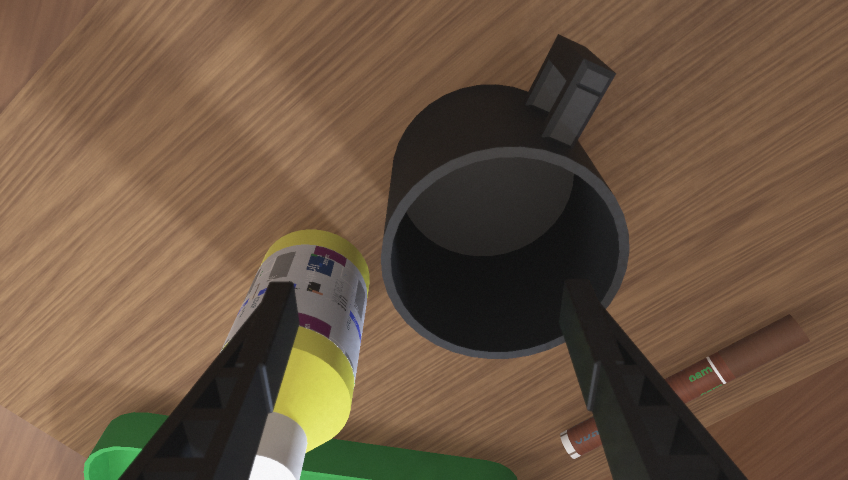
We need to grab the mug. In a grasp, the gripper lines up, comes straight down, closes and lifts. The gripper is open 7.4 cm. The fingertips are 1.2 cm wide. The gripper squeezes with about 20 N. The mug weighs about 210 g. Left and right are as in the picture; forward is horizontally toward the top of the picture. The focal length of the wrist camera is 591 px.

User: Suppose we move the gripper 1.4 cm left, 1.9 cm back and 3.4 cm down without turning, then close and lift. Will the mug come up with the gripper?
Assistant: No

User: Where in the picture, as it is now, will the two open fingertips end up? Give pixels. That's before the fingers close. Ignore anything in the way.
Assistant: (280, 290) and (494, 288)

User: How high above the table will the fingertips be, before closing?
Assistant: 8.4 cm

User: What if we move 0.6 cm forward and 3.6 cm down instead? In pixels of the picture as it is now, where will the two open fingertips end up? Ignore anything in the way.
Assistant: (316, 223) and (541, 222)

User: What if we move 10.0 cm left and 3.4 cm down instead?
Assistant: (13, 243) and (236, 241)

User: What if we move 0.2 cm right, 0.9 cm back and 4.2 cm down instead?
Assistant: (328, 255) and (540, 253)

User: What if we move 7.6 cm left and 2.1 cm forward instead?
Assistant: (2, 239) and (281, 237)

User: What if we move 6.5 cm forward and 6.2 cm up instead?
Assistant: (160, 178) and (708, 173)

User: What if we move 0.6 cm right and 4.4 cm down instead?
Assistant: (339, 228) and (553, 226)

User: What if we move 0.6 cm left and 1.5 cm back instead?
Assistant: (281, 343) and (534, 342)

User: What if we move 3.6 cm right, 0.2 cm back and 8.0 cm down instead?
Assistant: (426, 189) and (611, 188)
